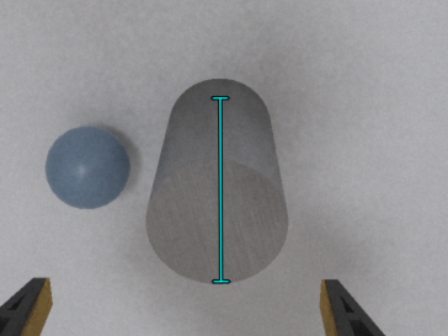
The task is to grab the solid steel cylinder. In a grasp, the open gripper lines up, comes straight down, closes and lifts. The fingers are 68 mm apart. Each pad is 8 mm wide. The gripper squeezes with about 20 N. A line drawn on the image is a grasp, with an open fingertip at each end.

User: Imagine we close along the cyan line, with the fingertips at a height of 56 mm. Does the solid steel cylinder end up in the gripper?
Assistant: Yes
